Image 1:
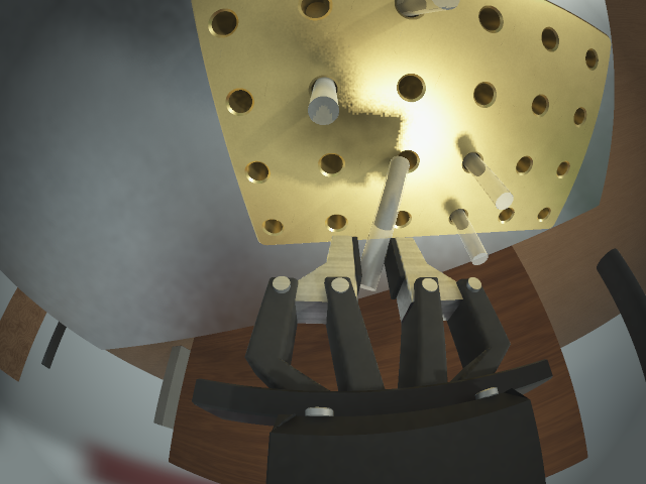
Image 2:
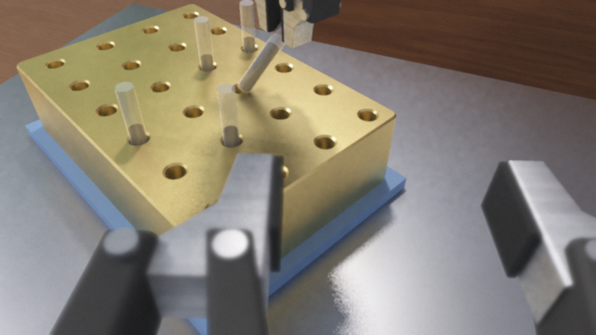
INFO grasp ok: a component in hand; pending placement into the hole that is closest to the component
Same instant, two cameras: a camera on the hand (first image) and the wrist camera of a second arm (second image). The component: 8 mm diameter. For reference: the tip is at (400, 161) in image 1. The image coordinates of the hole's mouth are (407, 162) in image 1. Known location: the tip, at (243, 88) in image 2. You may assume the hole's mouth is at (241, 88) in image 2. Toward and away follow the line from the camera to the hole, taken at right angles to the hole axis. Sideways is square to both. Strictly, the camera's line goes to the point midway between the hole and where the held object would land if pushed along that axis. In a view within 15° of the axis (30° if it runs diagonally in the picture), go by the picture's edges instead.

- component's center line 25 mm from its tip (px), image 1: (386, 214)
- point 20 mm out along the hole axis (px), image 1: (420, 187)
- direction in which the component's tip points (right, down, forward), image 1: [0.34, -0.90, 0.27]
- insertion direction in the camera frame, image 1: [0.01, -0.70, 0.71]
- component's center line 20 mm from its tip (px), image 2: (263, 60)
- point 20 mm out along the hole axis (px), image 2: (239, 55)
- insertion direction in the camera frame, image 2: [-0.01, 0.74, 0.68]
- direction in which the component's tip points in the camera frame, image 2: [-0.57, 0.63, 0.54]
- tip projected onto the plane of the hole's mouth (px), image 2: (244, 91)
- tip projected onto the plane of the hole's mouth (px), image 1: (399, 159)
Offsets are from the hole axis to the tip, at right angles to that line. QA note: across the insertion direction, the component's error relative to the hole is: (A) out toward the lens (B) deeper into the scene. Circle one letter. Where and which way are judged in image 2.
A
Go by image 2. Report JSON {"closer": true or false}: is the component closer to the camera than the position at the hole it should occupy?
{"closer": true}
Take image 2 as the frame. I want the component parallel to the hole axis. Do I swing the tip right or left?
right
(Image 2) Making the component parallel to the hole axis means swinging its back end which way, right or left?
left
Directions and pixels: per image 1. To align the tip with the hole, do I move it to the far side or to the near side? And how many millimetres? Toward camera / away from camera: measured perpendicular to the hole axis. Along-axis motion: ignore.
2.9 mm to the far side
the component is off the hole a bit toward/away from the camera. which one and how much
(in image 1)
toward, 2.9 mm
